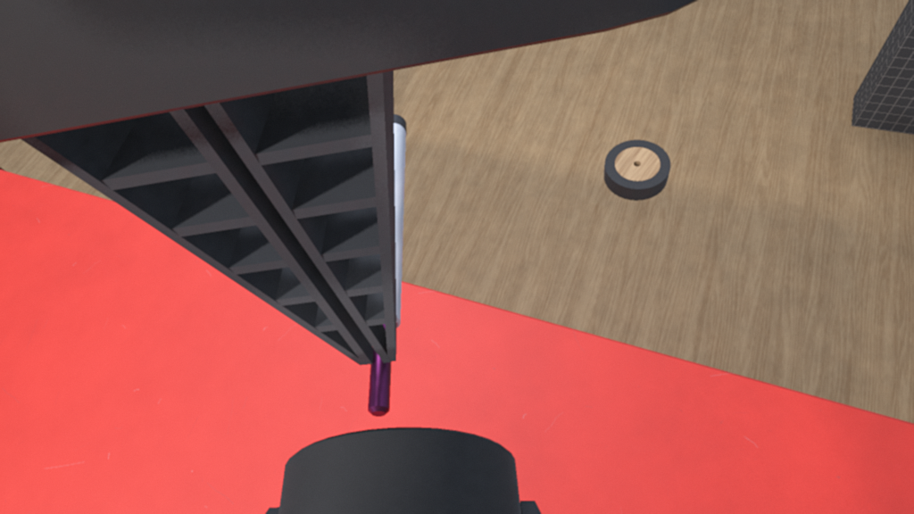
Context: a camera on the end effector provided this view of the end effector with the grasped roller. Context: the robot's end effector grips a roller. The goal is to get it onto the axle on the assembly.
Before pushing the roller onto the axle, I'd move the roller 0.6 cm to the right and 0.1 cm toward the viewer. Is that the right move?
No. That move goes the wrong way. Move the roller 0.6 cm to the left and 0.1 cm toward the viewer. Then slide it straight on.
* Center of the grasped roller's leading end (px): (402, 467)
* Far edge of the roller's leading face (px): (399, 499)
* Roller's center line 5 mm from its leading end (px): (401, 490)
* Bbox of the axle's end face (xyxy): [371, 411, 385, 416]
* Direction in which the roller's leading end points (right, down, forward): [-0.05, -0.79, 0.61]
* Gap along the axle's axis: 1.3 cm
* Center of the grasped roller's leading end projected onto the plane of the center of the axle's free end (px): (403, 415)
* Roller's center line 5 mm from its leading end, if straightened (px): (401, 490)
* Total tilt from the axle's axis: 1°
